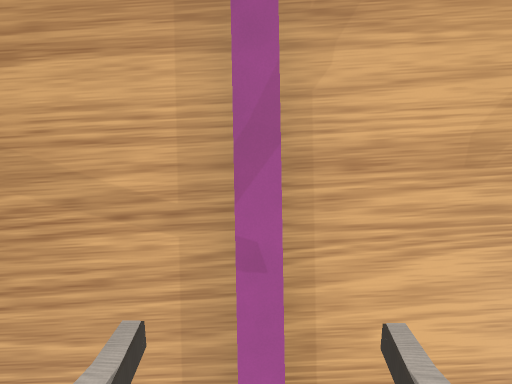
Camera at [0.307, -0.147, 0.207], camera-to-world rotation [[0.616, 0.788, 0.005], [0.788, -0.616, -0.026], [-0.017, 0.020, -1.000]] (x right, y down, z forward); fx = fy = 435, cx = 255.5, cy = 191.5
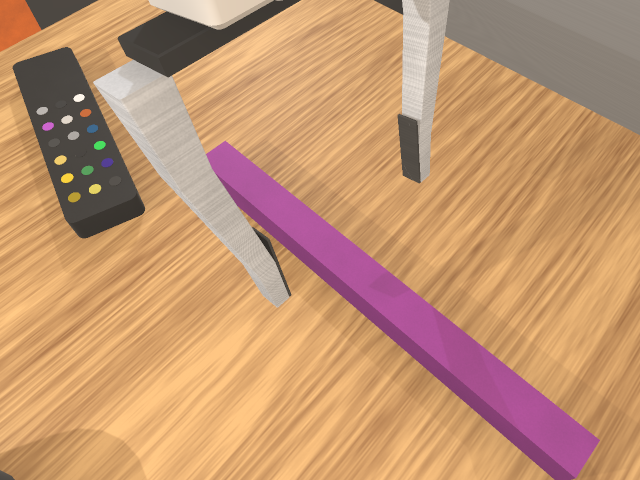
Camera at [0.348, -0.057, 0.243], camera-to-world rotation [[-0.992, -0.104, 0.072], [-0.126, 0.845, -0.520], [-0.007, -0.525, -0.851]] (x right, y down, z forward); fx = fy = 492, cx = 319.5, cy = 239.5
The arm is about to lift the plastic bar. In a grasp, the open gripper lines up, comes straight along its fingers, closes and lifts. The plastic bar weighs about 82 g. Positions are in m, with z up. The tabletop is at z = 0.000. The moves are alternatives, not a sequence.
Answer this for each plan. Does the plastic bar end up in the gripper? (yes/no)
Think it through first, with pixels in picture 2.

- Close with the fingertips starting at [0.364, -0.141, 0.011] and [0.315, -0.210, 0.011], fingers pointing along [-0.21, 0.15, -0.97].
Open fingertips: [311, 340] and [415, 232]
Their height above the table: 0.011 m
Way in: clear.
The fingers overlap it by 0.009 m from their tips.
Width at the pads: 0.020 m
Once gripped, the pads press on it head-on.
Weight: about 82 g
Center of mass: [364, 284]
The pads can hold that.
Answer: yes

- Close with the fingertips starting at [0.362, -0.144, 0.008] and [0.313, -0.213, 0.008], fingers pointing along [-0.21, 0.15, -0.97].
Open fingertips: [315, 336] and [418, 231]
Their height above the table: 0.008 m
Way in: clear.
The fingers overlap it by 0.011 m from their tips.
Width at the pads: 0.020 m
Once gripped, the pads press on it head-on.
Weight: about 82 g
Center of mass: [364, 284]
The pads can hold that.
Answer: yes
